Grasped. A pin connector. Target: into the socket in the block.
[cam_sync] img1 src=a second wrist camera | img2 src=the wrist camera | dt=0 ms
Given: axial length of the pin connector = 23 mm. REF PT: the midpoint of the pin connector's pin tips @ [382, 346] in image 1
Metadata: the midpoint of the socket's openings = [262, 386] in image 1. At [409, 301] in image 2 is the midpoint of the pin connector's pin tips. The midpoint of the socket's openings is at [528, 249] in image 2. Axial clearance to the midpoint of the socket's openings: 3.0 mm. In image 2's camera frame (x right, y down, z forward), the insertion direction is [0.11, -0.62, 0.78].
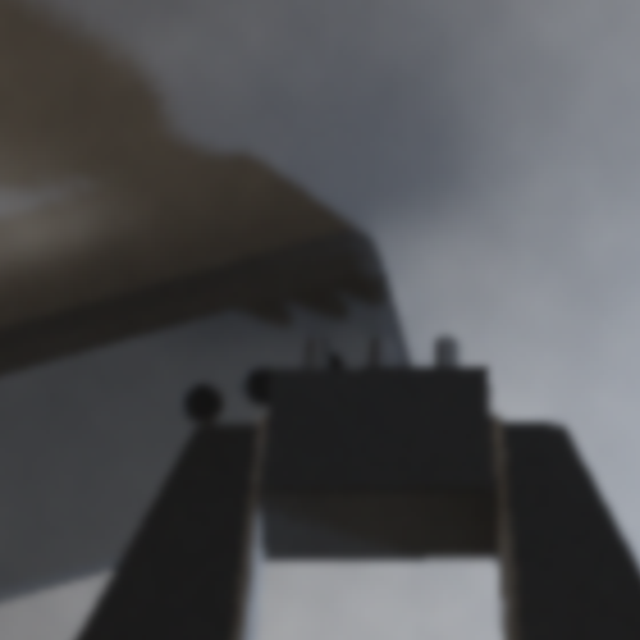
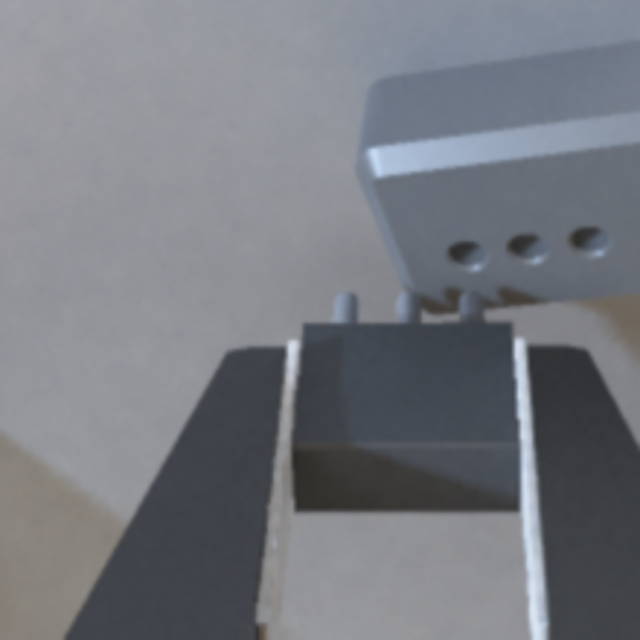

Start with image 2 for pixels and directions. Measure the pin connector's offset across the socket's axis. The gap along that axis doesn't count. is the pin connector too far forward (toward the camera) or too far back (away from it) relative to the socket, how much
too far back, 4.3 mm

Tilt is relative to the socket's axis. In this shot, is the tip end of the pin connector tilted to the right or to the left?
It's tilted to the left.

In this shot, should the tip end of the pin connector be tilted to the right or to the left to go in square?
It should be tilted to the right.

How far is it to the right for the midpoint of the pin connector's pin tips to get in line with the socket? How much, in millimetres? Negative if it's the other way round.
9.2

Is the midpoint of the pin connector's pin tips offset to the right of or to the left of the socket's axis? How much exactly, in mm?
Left, 9.2 mm

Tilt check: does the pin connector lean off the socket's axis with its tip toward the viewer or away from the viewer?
Away

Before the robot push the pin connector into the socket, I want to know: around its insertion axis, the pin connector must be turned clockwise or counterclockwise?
Counterclockwise

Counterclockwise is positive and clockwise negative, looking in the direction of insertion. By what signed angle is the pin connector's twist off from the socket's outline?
-13.8°
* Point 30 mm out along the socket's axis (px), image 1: [268, 519]
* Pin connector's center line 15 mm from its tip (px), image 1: [380, 459]
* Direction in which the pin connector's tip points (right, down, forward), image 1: [0.03, -0.37, 0.93]
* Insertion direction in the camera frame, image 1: [-0.05, -0.09, 0.99]
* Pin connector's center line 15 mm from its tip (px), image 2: [407, 412]
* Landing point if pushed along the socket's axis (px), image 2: [412, 273]
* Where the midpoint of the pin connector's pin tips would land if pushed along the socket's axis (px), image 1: [379, 336]
